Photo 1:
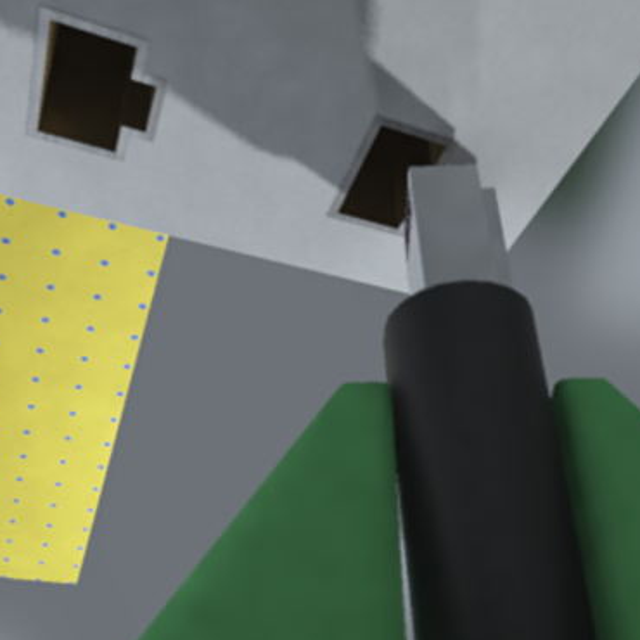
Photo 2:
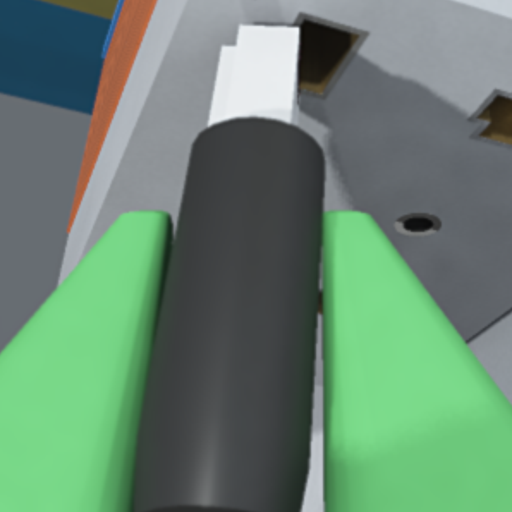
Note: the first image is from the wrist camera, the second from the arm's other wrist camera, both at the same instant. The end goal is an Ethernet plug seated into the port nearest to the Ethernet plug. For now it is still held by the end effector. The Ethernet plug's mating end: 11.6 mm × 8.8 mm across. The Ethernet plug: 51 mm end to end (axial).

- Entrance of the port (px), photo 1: [390, 180]
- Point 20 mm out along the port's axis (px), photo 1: [403, 337]
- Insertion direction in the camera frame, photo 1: [-0.07, -0.86, 0.51]
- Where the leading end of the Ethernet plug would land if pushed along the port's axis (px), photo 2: [272, 48]
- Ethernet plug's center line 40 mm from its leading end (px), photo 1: [494, 582]
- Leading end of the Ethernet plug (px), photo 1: [438, 205]

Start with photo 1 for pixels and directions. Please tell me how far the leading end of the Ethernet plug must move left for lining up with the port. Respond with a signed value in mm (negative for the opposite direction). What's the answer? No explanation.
5

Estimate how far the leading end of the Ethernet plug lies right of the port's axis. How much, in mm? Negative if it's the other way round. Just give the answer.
5

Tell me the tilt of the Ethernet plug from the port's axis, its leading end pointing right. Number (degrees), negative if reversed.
-1
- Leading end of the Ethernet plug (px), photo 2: [271, 61]
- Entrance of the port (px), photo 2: [313, 58]
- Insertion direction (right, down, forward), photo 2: [0.02, -0.78, 0.62]

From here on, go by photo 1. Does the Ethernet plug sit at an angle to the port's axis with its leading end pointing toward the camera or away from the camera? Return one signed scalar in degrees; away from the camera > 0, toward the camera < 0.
-5

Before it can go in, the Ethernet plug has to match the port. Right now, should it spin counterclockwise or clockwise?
clockwise

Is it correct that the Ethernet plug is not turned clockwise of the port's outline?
Yes
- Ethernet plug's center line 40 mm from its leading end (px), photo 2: [231, 394]
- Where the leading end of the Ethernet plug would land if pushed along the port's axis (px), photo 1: [436, 191]

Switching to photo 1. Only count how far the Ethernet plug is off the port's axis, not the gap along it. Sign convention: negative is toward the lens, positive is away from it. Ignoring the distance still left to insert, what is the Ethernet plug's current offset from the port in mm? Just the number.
2

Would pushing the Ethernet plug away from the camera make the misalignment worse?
Yes

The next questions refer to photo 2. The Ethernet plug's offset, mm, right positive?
-5 mm
